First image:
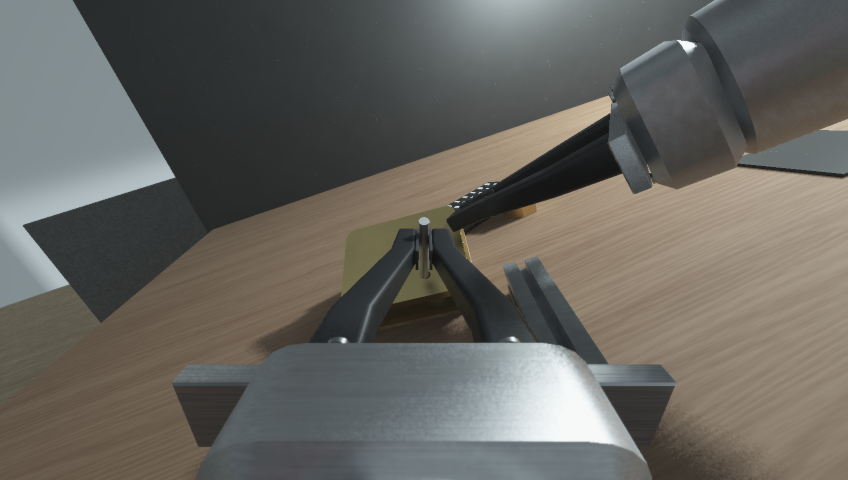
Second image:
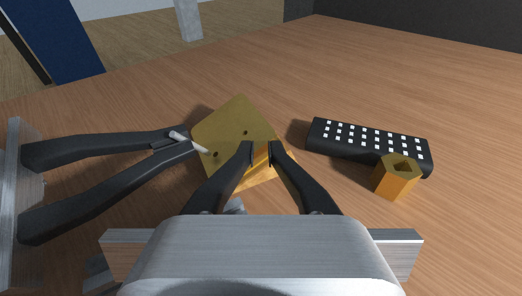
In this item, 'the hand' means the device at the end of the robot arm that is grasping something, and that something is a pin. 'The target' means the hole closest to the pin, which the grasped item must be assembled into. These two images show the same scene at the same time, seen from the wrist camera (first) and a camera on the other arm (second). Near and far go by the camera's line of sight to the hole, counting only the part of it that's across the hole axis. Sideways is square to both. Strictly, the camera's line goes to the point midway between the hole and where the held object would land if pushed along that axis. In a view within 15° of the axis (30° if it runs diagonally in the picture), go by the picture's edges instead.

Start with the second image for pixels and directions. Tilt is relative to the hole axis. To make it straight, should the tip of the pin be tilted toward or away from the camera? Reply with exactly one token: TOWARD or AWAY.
TOWARD

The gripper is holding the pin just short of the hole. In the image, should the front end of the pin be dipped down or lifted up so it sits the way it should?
down

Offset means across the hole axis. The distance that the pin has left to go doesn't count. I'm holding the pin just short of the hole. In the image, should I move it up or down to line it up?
up

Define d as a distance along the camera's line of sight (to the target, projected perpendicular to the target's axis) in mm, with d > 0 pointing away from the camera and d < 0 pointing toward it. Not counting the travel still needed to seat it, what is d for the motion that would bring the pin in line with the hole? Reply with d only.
-1.3
